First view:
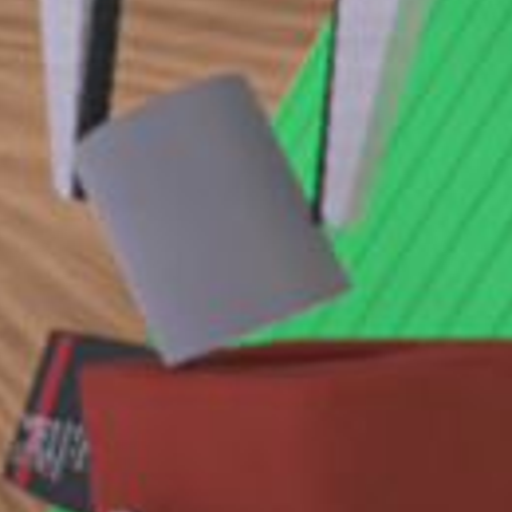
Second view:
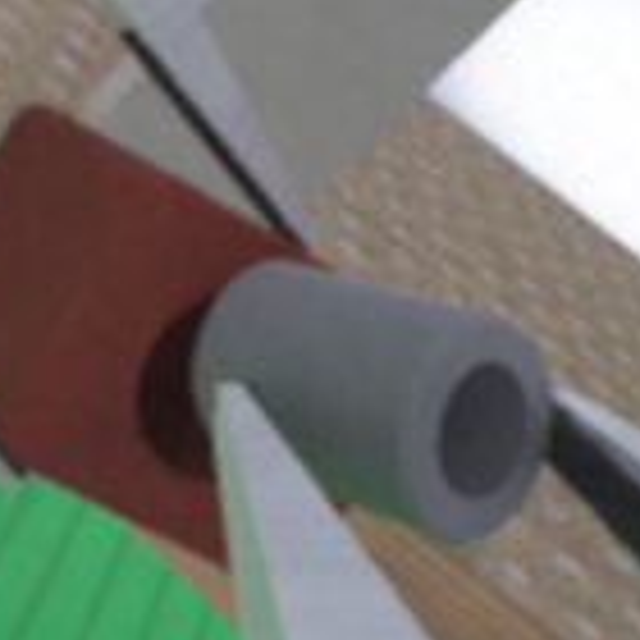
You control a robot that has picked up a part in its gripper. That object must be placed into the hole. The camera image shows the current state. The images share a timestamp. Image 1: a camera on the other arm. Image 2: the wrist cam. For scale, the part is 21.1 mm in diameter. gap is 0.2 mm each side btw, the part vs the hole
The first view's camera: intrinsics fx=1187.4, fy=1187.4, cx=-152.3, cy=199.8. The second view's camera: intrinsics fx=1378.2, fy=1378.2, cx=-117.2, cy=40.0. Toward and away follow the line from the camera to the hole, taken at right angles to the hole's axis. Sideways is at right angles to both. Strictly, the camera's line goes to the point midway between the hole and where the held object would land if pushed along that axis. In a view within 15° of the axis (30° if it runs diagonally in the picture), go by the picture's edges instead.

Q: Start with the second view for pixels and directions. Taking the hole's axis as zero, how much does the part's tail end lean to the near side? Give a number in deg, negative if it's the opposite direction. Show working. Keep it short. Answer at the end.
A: Leading end at (268, 359)
20 mm back along its center line: (428, 413)
If it were straight, that would be at (375, 439)
The difference has a component of 34.2 px to the far side
At about 9.12 px/mm, that's 34.2 / 9.12 = 3.8 mm
Its tail end leans asin(3.8 / 20) = 11° that way, so its leading end points to the near side
Final answer: -11

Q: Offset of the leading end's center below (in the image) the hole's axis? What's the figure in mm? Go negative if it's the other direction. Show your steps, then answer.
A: Leading end at (268, 359), hole at (233, 393)
Gap along the axis ≈ 3.5 mm
Pushed straight in, it lands at (253, 348)
Its miss has a component of 47.7 px toward the top of the picture
Scale that way ≈ 9.23 px/mm
Offset = 47.7 / 9.23 = 5.2 mm
Final answer: -5.2
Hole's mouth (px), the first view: (298, 353)
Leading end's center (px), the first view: (258, 327)
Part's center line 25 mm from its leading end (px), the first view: (158, 120)
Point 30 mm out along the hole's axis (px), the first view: (263, 83)
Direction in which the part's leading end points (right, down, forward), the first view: [0.38, 0.90, -0.20]
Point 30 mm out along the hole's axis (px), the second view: (393, 526)
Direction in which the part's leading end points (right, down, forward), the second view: [-0.51, -0.05, 0.86]
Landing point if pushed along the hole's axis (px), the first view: (262, 359)

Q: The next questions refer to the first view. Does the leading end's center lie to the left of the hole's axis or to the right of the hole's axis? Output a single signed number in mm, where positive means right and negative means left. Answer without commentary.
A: -3.7
